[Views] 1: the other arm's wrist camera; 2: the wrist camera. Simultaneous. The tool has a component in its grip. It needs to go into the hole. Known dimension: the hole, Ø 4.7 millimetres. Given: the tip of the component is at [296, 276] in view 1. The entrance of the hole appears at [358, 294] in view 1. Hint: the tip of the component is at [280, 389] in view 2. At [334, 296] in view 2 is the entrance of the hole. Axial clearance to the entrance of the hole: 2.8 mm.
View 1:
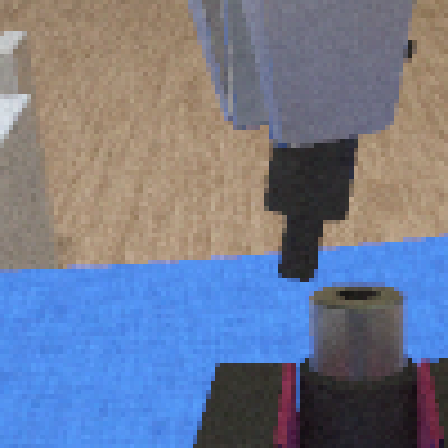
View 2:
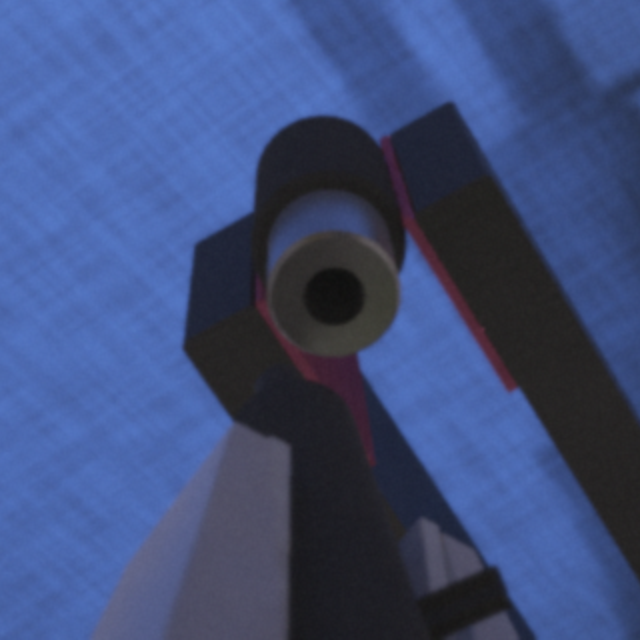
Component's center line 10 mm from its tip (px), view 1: [309, 186]
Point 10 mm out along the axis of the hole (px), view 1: [357, 206]
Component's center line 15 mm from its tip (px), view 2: [308, 515]
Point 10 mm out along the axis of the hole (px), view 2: [342, 371]
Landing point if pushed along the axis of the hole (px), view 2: [280, 367]
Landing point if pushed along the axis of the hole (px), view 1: [296, 301]
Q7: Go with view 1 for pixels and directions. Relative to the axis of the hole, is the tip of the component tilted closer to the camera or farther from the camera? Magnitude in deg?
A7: 1 degree closer
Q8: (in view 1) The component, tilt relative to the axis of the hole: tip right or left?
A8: Left
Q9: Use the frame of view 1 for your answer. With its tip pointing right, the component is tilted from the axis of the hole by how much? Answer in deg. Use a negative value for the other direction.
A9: -8
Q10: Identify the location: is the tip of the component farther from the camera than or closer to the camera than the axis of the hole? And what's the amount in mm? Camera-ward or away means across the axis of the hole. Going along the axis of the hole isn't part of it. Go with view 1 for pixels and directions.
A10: 3 mm closer
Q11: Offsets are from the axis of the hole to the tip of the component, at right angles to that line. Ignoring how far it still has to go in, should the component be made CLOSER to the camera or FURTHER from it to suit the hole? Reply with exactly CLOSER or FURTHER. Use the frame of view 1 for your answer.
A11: FURTHER
